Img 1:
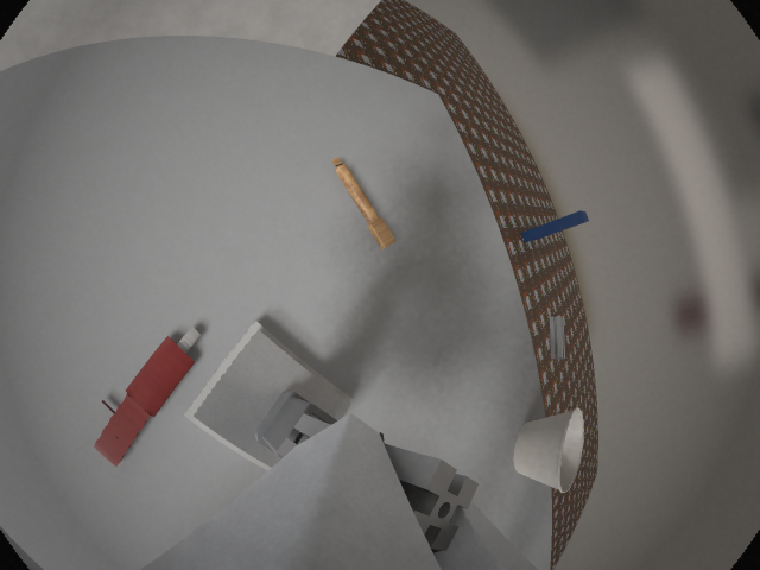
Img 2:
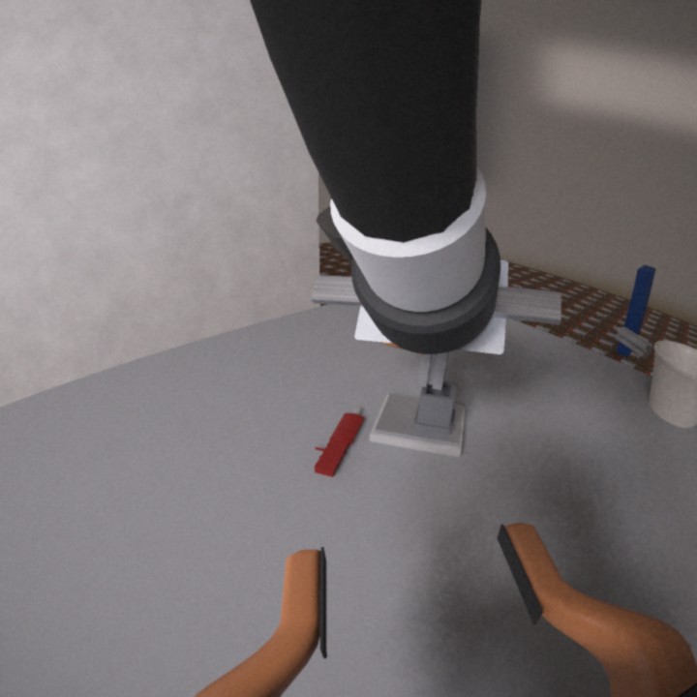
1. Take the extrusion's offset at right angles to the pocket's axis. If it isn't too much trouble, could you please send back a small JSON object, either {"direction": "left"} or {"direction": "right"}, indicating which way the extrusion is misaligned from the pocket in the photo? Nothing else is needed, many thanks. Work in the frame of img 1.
{"direction": "left"}

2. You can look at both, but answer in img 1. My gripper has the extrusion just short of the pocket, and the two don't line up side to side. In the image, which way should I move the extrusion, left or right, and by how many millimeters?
Right, 5.7 mm

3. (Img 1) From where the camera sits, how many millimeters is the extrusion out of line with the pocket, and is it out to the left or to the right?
5.7 mm, to the left

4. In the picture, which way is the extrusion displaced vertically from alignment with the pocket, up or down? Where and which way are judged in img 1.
Up

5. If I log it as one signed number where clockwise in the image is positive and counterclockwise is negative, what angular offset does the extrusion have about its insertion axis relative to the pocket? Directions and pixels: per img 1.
3°

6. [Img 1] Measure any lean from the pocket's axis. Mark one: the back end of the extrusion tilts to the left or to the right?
right

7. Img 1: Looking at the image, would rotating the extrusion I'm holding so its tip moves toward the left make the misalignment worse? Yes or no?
Yes

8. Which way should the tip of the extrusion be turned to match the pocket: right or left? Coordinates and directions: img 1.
Right
